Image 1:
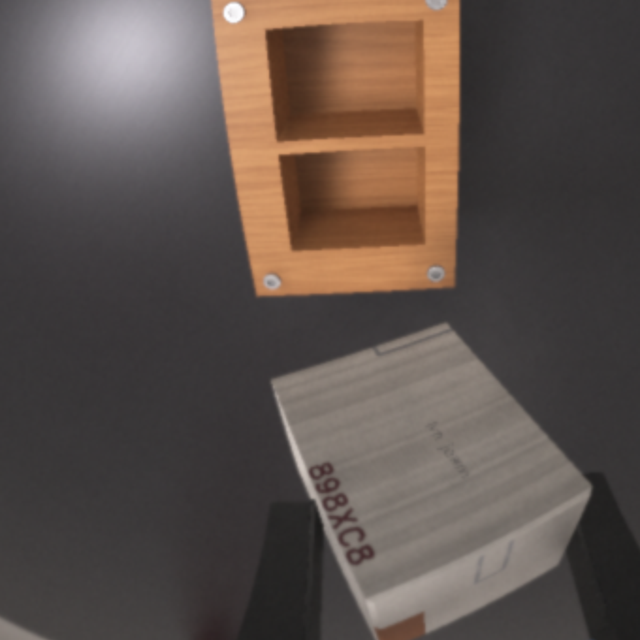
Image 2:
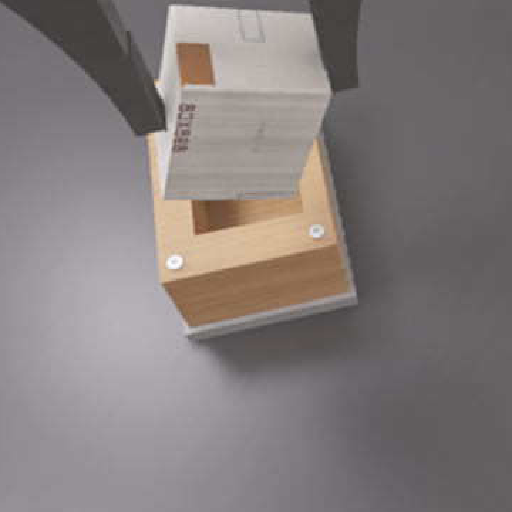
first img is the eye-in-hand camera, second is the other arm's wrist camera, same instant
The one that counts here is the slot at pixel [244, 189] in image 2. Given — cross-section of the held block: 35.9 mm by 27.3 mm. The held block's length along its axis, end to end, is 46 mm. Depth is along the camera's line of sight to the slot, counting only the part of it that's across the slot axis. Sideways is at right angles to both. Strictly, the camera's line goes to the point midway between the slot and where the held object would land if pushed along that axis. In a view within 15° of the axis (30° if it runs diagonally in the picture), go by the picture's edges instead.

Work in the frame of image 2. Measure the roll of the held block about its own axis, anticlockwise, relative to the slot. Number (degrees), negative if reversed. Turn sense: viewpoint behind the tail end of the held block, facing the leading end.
1
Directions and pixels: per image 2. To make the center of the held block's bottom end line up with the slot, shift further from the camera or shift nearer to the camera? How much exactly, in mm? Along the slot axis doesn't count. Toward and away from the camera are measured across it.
further, 21.8 mm
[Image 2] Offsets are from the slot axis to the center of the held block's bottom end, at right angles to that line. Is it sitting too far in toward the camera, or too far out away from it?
Too far in toward the camera
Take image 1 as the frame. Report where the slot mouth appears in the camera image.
(354, 201)
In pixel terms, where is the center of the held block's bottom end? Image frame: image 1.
(366, 396)
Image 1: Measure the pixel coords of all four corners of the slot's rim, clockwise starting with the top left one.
(278, 154), (425, 146), (425, 244), (291, 251)
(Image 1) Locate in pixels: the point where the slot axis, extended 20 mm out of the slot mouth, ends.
(352, 239)
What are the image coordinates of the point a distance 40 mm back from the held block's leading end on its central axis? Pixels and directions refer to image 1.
(463, 553)
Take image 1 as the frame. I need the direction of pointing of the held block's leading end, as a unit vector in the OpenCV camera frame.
[-0.42, -0.43, 0.80]
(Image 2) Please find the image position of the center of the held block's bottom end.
(223, 161)
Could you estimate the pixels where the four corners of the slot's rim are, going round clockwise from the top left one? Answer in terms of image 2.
(187, 167), (292, 145), (304, 212), (194, 236)
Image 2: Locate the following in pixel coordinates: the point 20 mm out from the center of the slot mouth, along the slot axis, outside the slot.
(230, 155)
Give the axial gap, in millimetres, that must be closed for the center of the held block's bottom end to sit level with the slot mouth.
47.1 mm
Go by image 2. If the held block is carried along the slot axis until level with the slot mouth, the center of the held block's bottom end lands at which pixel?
(257, 243)
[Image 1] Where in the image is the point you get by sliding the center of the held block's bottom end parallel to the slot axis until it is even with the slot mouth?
(365, 272)
